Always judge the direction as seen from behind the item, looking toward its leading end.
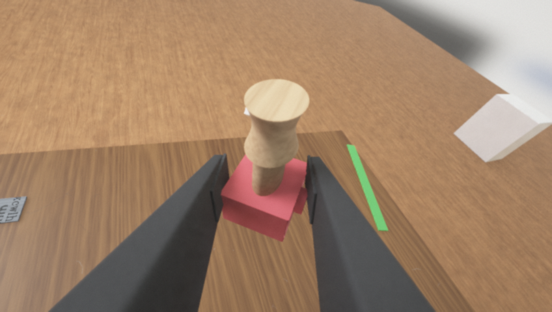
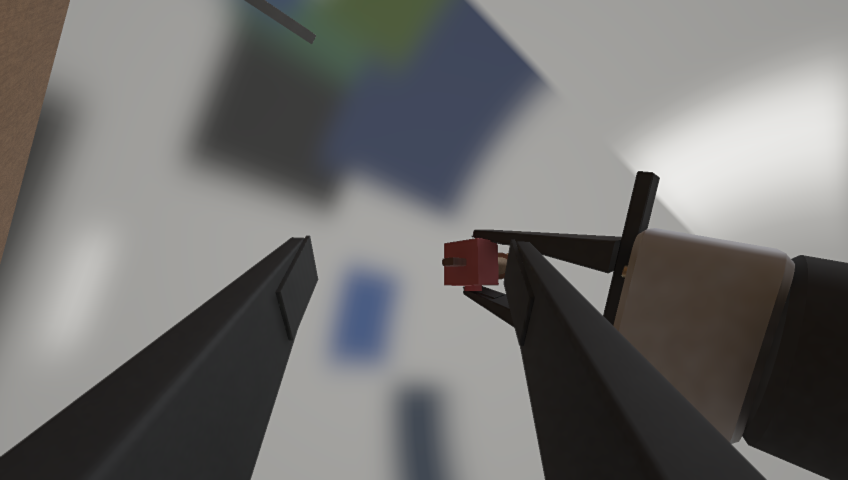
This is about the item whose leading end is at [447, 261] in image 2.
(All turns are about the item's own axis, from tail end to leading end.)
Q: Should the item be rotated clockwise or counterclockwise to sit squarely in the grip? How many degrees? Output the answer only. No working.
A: 19° counterclockwise
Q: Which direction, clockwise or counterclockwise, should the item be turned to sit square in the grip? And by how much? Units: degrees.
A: 19° counterclockwise
